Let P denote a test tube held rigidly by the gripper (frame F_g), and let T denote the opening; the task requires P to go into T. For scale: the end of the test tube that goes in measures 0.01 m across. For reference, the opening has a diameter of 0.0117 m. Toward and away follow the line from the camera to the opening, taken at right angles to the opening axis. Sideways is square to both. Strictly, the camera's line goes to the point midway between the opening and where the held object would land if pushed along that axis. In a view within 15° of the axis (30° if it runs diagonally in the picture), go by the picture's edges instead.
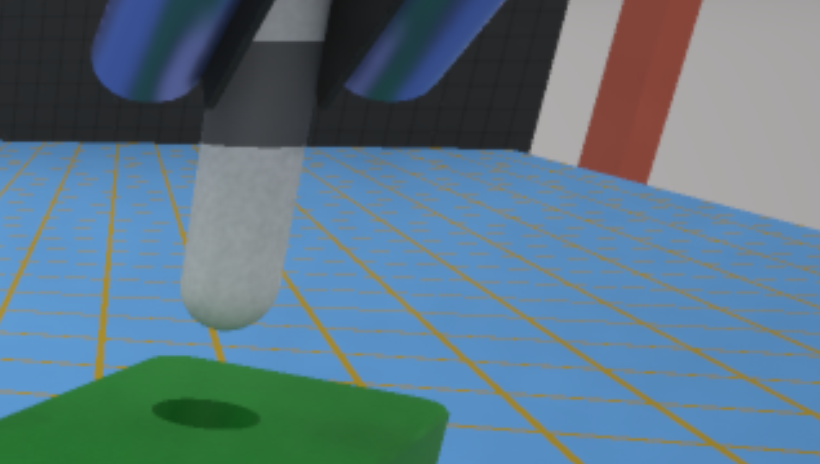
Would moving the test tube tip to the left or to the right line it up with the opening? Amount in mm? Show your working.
Lower end at (222,328), opening at (205,413)
Gap along the axis ≈ 9.7 mm
Pushed straight in, it lands at (208,414)
Its miss has a component of 3.0 px to the right
Scale that way ≈ 9.45 px/mm
Offset = 3.0 / 9.45 = 0.3 mm
So: 0.3 mm left
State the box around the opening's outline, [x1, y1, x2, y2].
[151, 398, 260, 429]
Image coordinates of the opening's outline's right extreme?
(260,419)
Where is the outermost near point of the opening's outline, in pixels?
(202,428)
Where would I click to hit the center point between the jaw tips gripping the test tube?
(260,66)
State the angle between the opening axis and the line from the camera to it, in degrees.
74
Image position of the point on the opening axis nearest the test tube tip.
(219,328)
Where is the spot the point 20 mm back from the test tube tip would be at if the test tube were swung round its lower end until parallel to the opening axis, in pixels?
(253,135)
